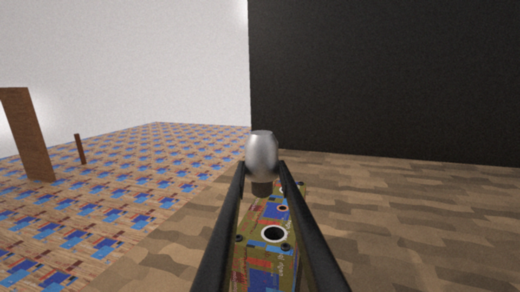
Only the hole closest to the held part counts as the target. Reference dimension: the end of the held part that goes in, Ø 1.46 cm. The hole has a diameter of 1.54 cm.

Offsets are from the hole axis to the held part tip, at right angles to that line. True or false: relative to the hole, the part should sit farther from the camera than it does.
True
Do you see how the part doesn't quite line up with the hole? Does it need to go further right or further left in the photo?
It needs to go further right.
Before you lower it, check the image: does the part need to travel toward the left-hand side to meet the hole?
No
